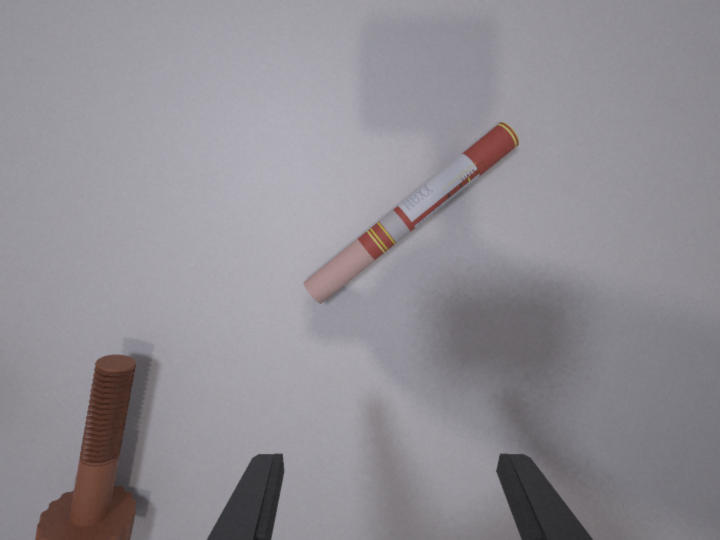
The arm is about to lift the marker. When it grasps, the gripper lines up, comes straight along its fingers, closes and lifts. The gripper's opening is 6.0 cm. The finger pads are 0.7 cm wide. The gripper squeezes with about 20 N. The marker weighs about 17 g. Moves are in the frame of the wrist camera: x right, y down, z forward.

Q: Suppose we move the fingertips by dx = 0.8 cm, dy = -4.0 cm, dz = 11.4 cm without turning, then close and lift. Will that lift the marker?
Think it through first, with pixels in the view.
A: Open fingertips: [336, 293] and [440, 293]
Their height above the table: 1.0 cm
Way in: a finger hits the marker at [323, 292].
Answer: No

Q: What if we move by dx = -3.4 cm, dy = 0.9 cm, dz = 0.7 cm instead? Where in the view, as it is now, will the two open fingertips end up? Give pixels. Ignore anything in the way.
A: [175, 481] and [376, 481]

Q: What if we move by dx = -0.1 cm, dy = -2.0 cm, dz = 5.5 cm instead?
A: [306, 349] and [448, 349]

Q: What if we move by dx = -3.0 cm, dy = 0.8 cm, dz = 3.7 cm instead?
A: [224, 434] and [383, 434]
